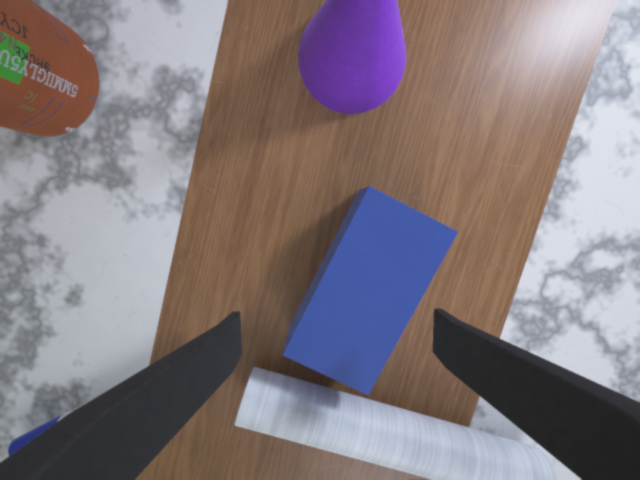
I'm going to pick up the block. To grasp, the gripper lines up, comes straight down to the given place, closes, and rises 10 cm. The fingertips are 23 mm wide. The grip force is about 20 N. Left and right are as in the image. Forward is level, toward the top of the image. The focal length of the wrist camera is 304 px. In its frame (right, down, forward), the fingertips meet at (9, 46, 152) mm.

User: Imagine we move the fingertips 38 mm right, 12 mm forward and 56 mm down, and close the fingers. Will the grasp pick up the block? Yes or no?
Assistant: No

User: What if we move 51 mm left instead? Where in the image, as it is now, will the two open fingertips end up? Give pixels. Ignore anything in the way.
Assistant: (138, 334) and (331, 331)

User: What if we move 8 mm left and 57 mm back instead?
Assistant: (228, 440) and (413, 436)

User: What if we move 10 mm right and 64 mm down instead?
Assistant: (277, 296) and (412, 294)

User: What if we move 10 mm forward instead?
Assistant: (240, 313) and (433, 311)
